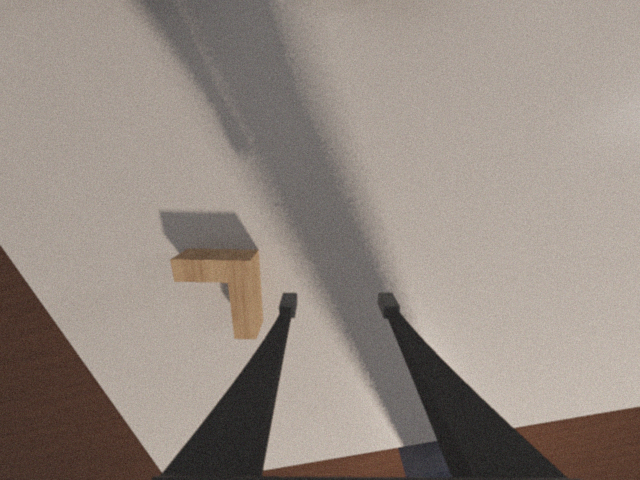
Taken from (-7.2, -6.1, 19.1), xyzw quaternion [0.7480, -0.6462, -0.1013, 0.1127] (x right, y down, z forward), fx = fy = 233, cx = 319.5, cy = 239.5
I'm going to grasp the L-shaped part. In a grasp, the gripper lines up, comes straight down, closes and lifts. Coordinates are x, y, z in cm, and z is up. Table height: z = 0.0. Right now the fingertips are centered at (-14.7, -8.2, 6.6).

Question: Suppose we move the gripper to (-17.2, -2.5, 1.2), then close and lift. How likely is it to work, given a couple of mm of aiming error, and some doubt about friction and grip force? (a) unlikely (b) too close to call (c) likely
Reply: b
